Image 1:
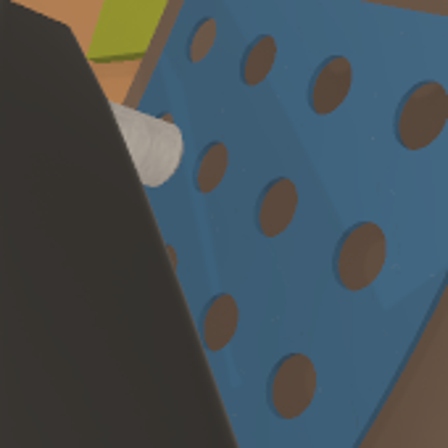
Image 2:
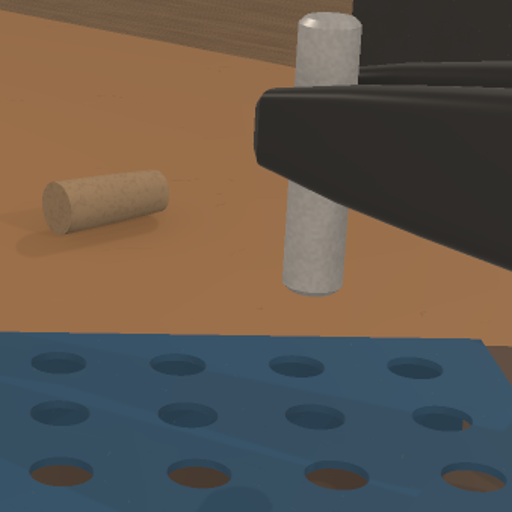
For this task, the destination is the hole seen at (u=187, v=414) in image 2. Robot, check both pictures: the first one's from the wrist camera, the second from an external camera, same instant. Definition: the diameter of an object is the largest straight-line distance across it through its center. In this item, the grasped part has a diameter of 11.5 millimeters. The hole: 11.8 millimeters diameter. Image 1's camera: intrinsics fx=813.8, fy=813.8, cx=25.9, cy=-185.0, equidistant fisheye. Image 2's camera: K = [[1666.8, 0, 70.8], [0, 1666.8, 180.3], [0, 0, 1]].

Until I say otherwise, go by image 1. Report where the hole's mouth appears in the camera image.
(209, 167)

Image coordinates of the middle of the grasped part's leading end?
(166, 157)

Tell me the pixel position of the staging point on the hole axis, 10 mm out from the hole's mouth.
(172, 154)

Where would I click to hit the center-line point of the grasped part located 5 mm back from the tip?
(143, 149)

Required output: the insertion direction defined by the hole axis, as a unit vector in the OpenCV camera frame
[0.86, 0.45, 0.23]

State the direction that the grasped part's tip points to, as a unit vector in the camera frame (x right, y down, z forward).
[0.86, 0.45, 0.23]

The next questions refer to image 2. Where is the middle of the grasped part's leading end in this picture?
(312, 288)

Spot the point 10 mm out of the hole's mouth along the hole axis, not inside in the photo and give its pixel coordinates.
(190, 367)

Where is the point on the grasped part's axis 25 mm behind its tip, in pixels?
(320, 163)

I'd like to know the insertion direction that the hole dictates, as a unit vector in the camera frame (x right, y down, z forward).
[-0.02, 0.96, 0.29]

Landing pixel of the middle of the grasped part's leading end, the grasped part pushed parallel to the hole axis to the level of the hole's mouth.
(303, 411)

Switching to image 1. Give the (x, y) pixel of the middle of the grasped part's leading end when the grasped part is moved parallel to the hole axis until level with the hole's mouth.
(275, 191)

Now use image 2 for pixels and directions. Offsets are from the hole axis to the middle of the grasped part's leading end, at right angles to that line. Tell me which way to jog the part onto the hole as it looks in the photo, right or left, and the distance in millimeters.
Left, 22.4 millimeters

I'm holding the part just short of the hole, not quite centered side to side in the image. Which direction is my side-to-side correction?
Leftward.

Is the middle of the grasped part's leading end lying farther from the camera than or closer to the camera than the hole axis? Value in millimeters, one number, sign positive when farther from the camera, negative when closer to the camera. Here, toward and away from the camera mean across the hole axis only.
5.7

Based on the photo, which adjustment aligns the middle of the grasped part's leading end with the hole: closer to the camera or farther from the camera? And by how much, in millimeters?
5.7 mm closer

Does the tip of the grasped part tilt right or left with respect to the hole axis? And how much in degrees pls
0 degrees
